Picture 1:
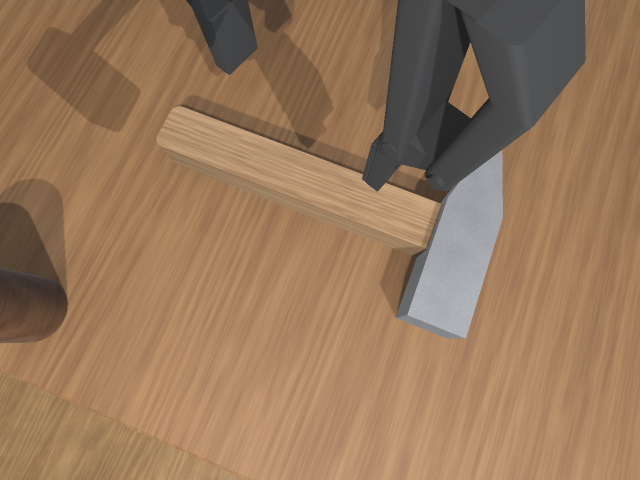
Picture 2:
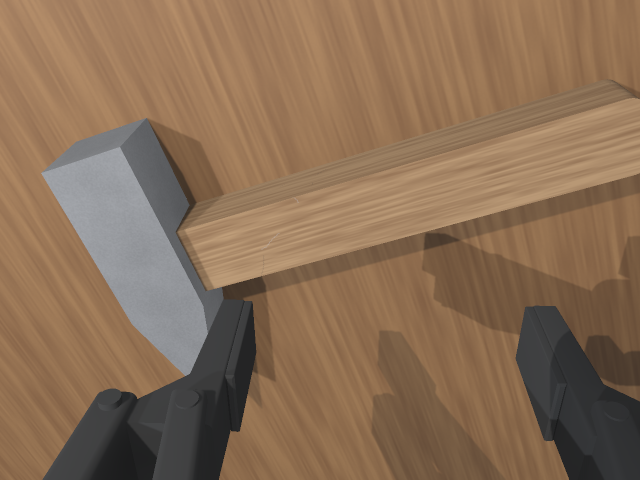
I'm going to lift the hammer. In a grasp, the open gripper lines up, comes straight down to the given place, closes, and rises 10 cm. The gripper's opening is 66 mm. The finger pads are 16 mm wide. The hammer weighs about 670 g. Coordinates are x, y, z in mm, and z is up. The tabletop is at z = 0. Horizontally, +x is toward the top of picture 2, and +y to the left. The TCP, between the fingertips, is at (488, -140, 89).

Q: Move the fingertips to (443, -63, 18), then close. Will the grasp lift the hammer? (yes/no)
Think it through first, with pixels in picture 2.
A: Open fingertips: (92, 301) and (258, 304)
Their height above the table: 18 mm
Way in: clear.
The fingers overlap it by 12 mm from their tips.
Width at the pads: 31 mm
Once gripped, the pads press on it about 10° from head-on.
Weight: about 670 g
Center of mass: (175, 248), 23 mm horizontally from the middle of where it's gripped
The pads can hold that.
Answer: yes

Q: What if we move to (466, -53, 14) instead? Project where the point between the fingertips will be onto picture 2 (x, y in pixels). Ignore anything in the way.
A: (143, 246)

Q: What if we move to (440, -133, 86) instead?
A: (352, 453)

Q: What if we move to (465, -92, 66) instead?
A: (220, 338)
